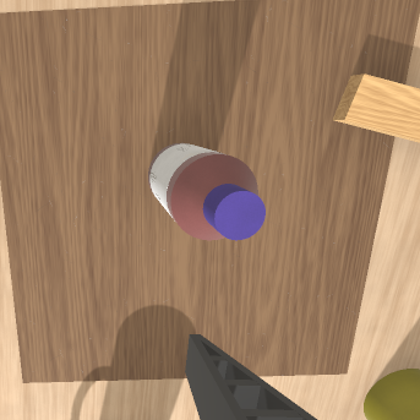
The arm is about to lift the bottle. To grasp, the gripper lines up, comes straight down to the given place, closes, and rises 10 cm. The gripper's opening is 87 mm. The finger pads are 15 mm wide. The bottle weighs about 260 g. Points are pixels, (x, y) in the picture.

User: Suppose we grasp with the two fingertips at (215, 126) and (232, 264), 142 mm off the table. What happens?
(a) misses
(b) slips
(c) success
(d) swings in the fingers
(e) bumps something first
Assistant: c
